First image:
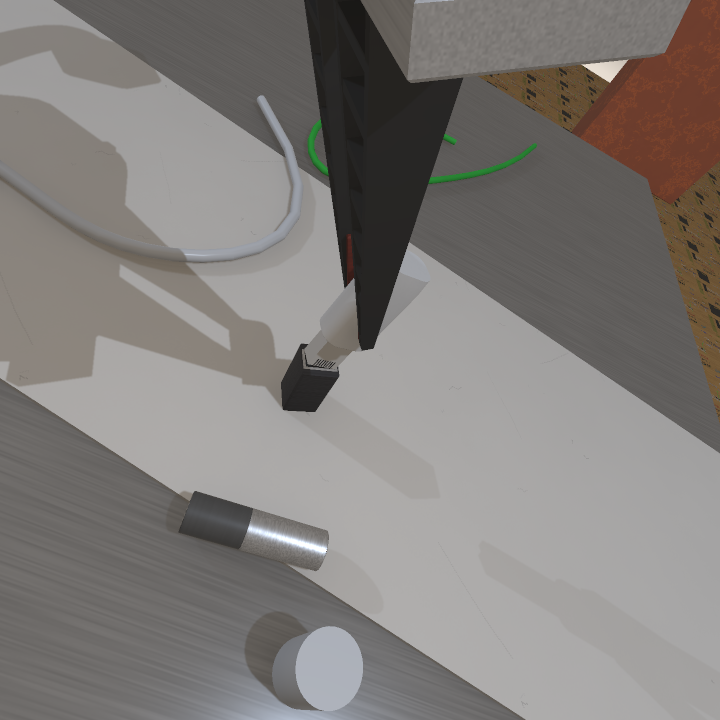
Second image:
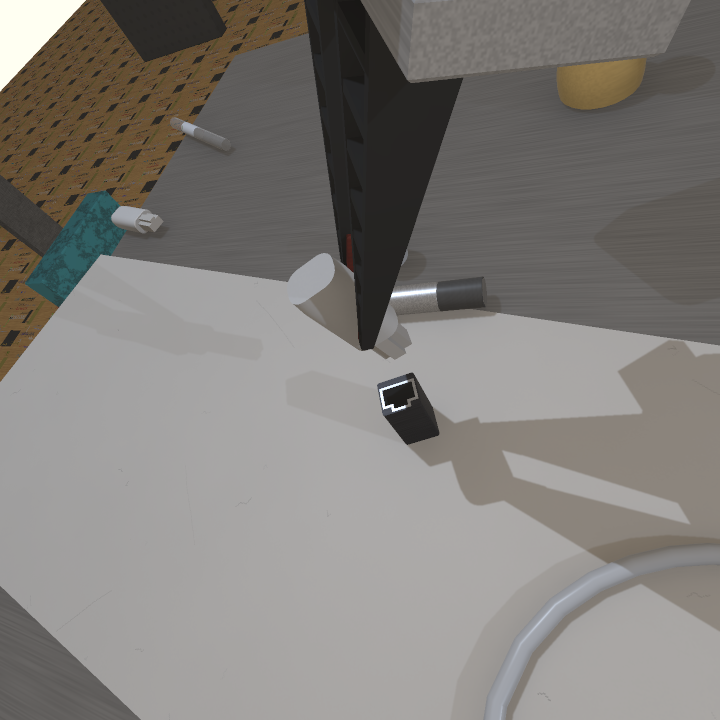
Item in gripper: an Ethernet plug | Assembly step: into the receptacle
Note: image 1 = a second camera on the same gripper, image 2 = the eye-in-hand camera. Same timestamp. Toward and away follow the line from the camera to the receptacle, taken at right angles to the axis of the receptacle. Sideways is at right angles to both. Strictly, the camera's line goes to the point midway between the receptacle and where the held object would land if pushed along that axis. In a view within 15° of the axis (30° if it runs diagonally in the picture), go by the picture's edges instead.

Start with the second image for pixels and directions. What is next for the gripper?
Swing the Ethernet plug's tail end 14° right, pivoting on its tip. Twist it 4° clockwise, as seen from its tail end. Shift the Ethernet plug 9.0 mm left and 8.4 mm toward the camera. Then guide it straight in.
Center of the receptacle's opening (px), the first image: [319, 360]
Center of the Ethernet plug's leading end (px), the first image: [319, 359]
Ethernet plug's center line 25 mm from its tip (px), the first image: [359, 316]
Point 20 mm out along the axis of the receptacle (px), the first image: [336, 331]
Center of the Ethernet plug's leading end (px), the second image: [396, 344]
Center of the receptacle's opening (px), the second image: [398, 393]
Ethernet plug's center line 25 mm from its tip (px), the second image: [359, 316]
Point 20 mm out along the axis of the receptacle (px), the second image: [381, 368]
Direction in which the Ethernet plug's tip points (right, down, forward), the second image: [0.54, 0.35, 0.76]
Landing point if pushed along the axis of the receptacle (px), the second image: [408, 366]
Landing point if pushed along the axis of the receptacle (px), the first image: [306, 381]
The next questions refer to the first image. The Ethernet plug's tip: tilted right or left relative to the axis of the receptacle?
Left
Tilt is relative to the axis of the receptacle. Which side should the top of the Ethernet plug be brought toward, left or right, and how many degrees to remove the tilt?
Left, 9°
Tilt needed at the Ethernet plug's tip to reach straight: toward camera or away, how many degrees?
Away, 11°
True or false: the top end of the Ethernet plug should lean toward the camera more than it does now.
True
